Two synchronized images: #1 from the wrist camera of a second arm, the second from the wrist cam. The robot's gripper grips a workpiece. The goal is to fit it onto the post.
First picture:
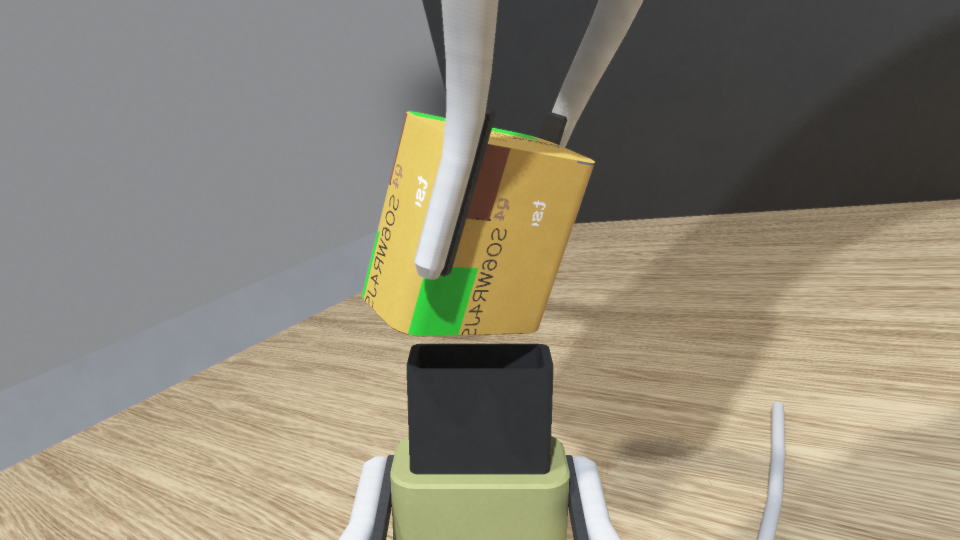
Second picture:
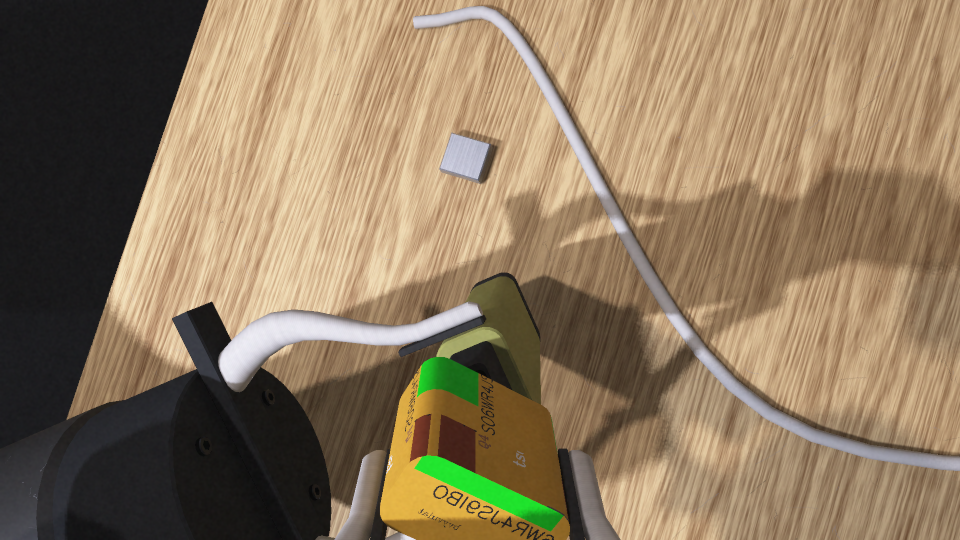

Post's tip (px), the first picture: (480, 356)
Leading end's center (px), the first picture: (453, 312)
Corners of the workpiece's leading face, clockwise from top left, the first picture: (352, 289), (494, 292), (548, 333), (399, 338)
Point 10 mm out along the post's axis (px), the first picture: (480, 304)
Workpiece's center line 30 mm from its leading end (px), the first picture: (499, 151)
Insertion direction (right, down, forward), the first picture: [0.00, 0.96, 0.29]
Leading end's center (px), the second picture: (475, 412)
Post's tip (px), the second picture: (482, 420)
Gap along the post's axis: 8.0 mm
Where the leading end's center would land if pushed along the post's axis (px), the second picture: (479, 400)
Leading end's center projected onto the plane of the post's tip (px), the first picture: (453, 353)

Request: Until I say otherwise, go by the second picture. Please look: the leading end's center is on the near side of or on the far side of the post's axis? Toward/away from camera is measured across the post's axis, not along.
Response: Near side

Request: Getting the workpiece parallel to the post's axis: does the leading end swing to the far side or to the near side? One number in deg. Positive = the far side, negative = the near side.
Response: 14

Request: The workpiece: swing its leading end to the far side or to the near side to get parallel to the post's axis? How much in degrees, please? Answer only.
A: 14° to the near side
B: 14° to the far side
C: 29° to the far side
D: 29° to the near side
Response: B

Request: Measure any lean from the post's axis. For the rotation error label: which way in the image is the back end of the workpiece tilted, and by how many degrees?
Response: Right, 8°

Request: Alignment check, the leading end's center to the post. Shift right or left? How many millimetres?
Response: Right, 1.9 mm

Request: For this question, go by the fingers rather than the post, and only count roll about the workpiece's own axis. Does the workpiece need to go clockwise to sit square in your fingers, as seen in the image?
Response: No

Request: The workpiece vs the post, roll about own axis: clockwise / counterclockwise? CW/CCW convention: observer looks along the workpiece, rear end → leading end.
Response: Counterclockwise

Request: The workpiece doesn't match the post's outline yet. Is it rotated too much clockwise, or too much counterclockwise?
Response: It's rotated too much counterclockwise.

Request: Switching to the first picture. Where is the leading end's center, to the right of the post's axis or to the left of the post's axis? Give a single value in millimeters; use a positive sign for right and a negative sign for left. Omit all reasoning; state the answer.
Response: -4.8

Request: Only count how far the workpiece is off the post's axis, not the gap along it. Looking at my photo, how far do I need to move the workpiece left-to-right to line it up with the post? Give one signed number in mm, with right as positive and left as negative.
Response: +4.8 mm
